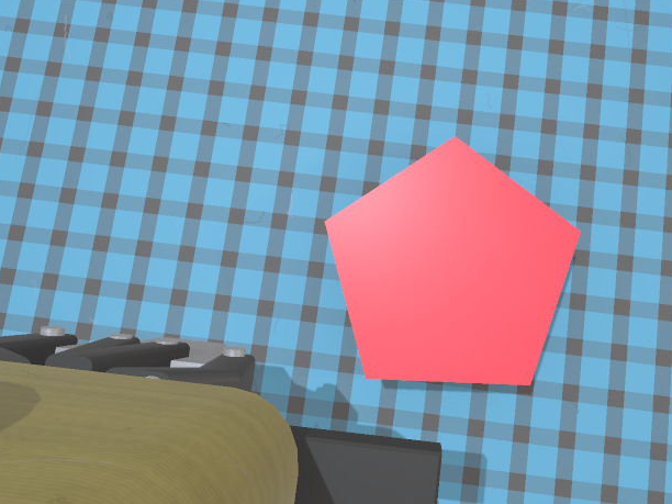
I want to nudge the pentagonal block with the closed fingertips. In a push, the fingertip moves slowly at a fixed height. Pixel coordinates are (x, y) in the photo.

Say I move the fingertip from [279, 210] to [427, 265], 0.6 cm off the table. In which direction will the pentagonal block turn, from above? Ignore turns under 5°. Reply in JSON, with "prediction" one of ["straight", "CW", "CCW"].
{"prediction": "straight"}
